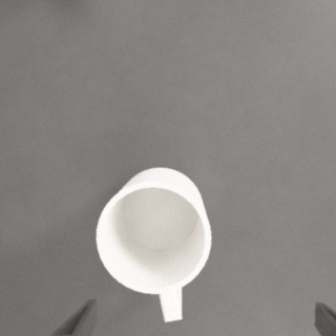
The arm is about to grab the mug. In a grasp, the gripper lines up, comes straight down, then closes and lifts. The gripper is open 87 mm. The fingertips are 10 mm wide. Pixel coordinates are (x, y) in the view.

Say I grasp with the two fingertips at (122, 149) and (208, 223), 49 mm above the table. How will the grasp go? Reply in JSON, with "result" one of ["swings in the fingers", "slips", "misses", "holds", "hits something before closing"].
{"result": "hits something before closing"}
